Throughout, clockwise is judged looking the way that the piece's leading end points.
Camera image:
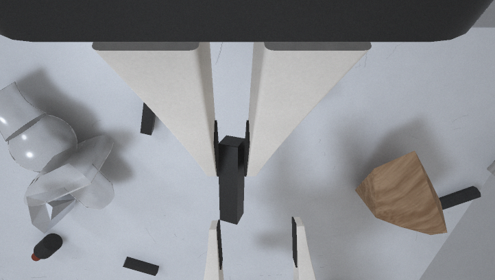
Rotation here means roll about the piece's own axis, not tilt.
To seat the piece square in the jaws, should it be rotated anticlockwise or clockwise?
anticlockwise
